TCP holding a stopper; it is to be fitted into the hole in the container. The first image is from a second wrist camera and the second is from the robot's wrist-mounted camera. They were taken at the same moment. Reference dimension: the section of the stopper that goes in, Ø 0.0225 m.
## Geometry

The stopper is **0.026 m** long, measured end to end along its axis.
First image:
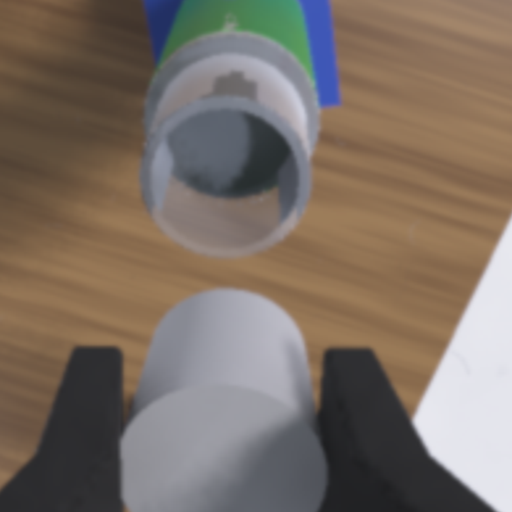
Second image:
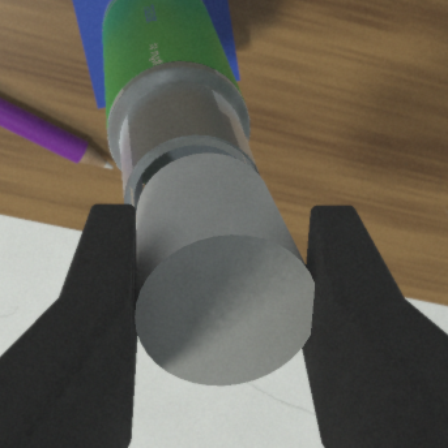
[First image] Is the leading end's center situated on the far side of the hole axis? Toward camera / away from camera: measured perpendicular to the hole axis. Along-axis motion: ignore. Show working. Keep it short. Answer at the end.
The first image: leading end at x=227, y=359, hole at x=224, y=180
The second image: leading end at x=204, y=213, hole at x=194, y=199
Let g be the gap along the axis, d the offset away from the first image's camera, and s the offset to the right in the first image
s ≈ 2.6 mm
In the first image it looks 23.8 mm out along the axis: 0.35 g + 0.94 d - 0.02 s = 23.8
In the second image it looks 2.6 mm out along the axis: 0.5 g - 0.84 d - 0.22 s = 2.6
Solving: g = 30.1 mm, d = 14.2 mm
Answer: Yes
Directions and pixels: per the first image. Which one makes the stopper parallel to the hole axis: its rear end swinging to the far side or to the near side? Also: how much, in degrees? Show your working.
Leading end at x=227, y=359
20 mm back along its center line: x=222, y=445
If it were straight, that would be at x=221, y=445
The difference has a component of 0.3 px to the near side
At about 7.07 px/mm, that's 0.3 / 7.07 = 0.0 mm
Its rear end leans asin(0.0 / 20) = 0° that way
Answer: 0 degrees
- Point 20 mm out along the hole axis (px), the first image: x=219, y=231
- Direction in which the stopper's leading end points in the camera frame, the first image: [0.09, -0.42, 0.90]
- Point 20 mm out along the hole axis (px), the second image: x=206, y=255
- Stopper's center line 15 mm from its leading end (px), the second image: x=216, y=267
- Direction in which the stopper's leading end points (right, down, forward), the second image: [-0.08, -0.42, 0.90]
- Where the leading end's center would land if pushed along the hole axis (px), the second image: x=185, y=132
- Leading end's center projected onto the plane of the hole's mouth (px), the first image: x=233, y=264
